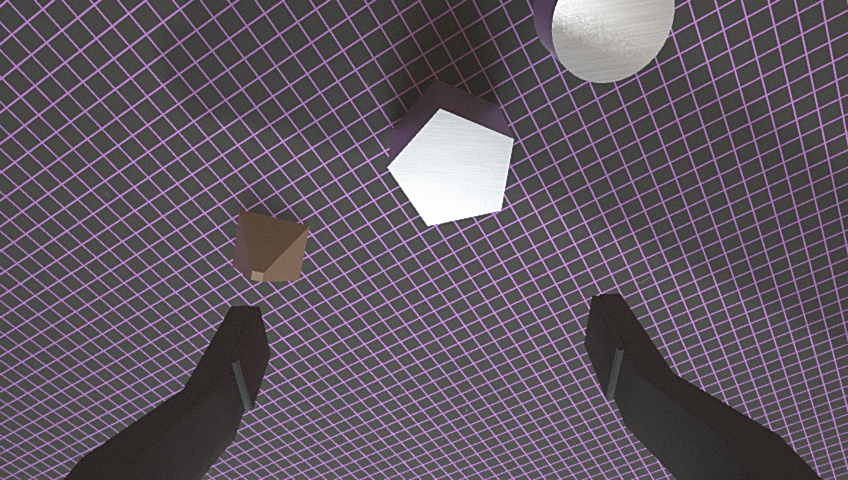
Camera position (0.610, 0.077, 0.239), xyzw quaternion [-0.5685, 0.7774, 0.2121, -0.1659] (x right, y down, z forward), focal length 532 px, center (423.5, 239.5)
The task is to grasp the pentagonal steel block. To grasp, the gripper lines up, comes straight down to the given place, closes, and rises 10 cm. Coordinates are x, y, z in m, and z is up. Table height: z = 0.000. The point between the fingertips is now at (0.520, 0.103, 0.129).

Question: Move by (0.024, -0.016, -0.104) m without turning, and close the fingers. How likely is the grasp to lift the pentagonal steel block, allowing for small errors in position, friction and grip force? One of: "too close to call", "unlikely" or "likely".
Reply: too close to call

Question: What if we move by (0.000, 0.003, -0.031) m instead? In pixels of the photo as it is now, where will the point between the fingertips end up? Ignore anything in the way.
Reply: (414, 263)

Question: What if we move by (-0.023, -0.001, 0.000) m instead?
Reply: (452, 383)
